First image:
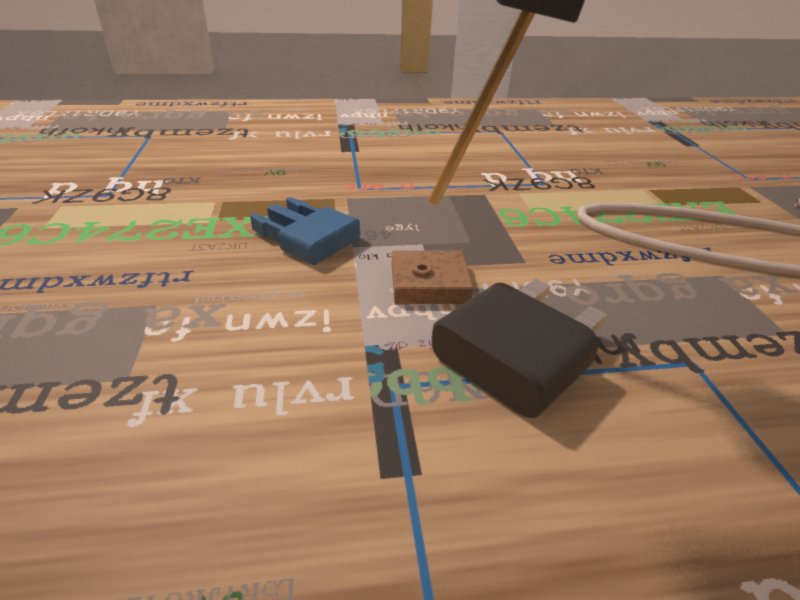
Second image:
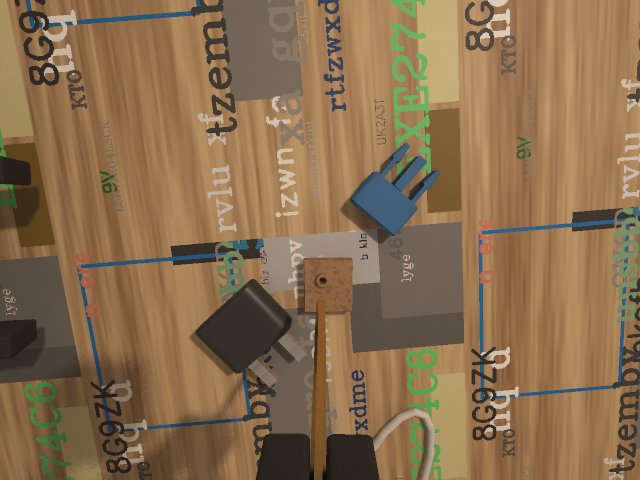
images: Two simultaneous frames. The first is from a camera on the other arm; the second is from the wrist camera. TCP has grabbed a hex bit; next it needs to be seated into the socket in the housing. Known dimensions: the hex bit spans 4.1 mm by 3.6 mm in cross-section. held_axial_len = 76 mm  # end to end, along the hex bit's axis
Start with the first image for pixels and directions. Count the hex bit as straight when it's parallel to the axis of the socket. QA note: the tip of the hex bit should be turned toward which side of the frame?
Right

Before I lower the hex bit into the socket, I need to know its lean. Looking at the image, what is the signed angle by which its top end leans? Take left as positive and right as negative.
-20°

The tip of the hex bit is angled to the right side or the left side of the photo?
It is angled to the left side.

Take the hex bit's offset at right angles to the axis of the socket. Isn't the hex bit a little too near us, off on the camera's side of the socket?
Yes

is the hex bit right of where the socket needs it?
yes

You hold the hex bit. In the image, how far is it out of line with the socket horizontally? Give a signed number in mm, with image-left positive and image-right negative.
-2 mm

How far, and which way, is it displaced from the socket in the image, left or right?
2 mm right
